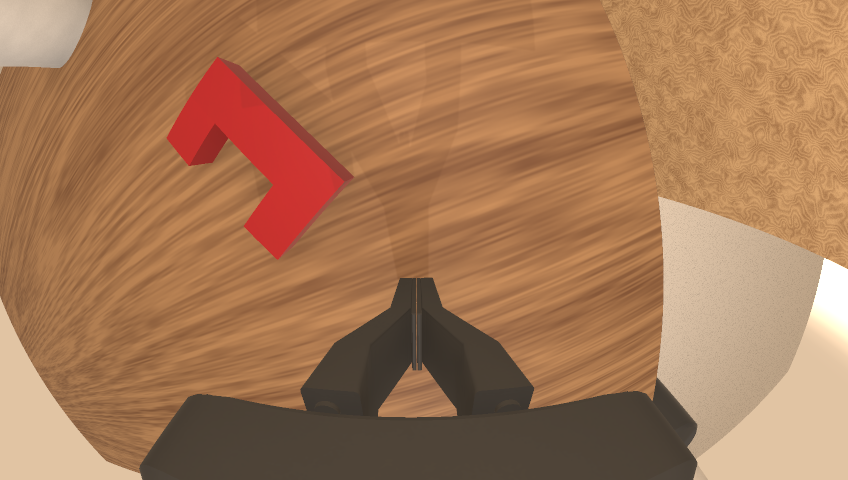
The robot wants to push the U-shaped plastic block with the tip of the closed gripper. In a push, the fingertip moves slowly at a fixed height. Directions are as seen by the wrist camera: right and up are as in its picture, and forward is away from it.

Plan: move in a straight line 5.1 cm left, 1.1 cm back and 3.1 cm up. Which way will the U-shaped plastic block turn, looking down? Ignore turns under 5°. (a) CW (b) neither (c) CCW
a

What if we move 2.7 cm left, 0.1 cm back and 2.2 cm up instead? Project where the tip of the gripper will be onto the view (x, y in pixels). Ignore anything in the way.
(348, 249)

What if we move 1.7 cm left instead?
(374, 303)

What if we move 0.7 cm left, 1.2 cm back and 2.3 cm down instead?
(397, 367)
